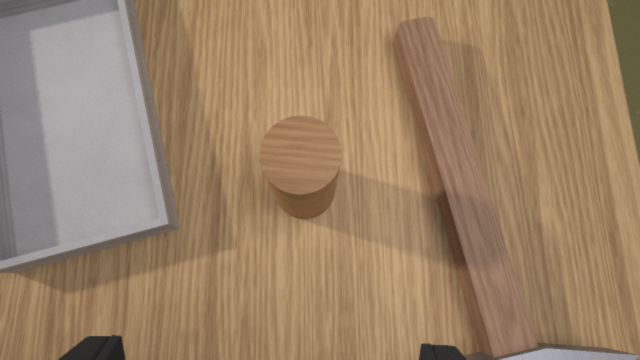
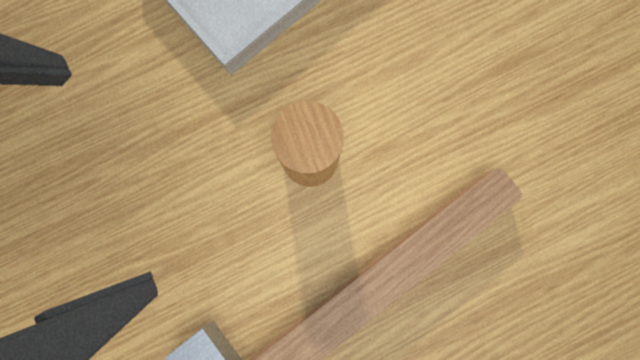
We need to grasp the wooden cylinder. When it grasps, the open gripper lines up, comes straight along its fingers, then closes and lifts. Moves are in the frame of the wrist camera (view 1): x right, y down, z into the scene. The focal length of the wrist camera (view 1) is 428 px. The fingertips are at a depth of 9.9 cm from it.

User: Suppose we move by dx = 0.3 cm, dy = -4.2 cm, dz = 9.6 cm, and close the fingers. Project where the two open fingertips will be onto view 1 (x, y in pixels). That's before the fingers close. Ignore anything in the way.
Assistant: (227, 171) and (376, 175)

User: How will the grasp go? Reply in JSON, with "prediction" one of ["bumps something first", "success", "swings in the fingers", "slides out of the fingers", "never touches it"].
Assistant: {"prediction": "success"}

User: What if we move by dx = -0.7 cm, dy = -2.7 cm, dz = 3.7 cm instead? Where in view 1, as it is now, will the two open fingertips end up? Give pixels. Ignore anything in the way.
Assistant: (154, 215) and (369, 221)

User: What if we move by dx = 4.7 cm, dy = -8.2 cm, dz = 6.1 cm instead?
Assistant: (325, 64) and (507, 69)

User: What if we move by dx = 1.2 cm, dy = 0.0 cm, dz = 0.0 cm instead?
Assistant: (175, 346) and (469, 354)

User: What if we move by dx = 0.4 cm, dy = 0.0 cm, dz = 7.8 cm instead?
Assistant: (219, 273) and (383, 277)

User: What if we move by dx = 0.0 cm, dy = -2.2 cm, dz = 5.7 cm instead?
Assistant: (195, 226) and (382, 231)
